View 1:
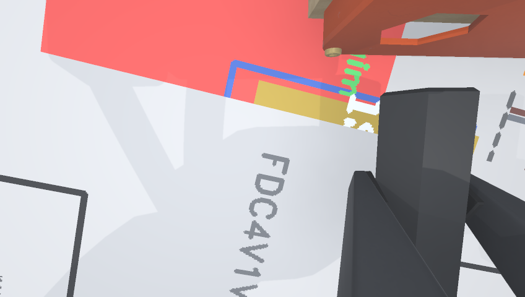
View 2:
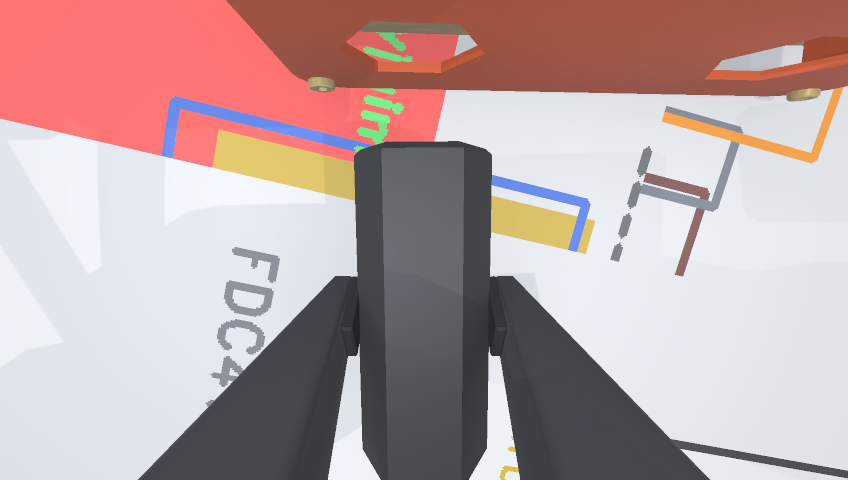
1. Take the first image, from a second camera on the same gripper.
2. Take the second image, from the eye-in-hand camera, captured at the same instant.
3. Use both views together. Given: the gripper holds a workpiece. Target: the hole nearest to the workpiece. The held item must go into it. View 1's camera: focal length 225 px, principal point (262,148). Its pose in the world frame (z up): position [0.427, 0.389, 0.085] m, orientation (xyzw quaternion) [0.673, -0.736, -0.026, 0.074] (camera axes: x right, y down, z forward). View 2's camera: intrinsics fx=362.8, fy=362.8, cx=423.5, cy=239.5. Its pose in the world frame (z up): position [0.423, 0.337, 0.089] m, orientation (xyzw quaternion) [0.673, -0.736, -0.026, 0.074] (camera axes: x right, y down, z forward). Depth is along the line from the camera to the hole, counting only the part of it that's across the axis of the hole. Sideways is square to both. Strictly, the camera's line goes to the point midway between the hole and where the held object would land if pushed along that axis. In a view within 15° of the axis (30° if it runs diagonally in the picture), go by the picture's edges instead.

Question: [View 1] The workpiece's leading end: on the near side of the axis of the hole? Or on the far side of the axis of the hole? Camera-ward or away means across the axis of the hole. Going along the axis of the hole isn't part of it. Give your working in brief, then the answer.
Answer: View 1: leading end at (423,92), hole at (425,32)
View 2: leading end at (422,149), hole at (412,51)
Let g be the gap along the axis, d the offset away from view 1's camera, and s the offset to the right in view 1
s ≈ 0.9 mm
In view 1 it looks 17.9 mm out along the axis: 0.96 g + 0.28 d = 17.9
In view 2 it looks 2.1 mm across the axis (right is positive): 0.59 d + 0.8 s = 2.1
Solving: g = 18.0 mm, d = 2.3 mm
Final answer: far side
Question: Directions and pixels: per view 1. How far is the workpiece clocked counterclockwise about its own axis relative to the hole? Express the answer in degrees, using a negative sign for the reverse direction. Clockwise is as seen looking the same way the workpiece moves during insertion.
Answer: 4
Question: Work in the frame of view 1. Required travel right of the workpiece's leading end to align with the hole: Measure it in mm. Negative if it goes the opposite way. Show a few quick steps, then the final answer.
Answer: Leading end at (423,92), hole at (425,32)
Gap along the axis ≈ 18.0 mm
Pushed straight in, it lands at (428,33)
Its miss has a component of 3.8 px right
Scale that way ≈ 4.03 px/mm
Offset = 3.8 / 4.03 = 0.9 mm
Final answer: -0.9
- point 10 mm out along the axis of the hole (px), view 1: (422,65)
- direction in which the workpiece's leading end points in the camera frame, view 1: [-0.01, -0.99, -0.13]
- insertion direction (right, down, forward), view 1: [0.00, -0.99, -0.14]
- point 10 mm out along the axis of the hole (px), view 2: (412,106)
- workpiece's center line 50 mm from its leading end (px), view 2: (424,383)
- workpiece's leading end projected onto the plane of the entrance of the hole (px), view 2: (422,54)
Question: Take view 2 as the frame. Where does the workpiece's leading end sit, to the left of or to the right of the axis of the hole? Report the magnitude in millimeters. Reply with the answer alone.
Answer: right, 2.1 mm
